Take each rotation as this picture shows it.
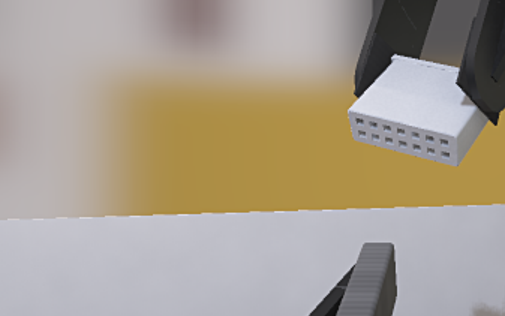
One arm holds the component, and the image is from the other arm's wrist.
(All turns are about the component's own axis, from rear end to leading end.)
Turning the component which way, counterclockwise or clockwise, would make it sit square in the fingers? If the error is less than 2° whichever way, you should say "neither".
counterclockwise
